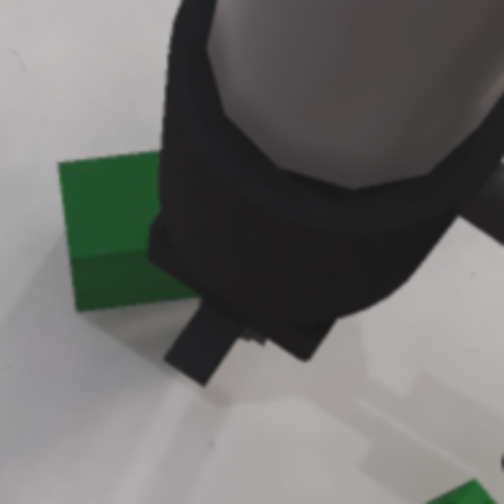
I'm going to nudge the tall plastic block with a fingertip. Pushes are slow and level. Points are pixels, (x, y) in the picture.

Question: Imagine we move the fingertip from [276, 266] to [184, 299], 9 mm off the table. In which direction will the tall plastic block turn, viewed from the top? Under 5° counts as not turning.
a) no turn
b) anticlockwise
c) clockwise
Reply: c
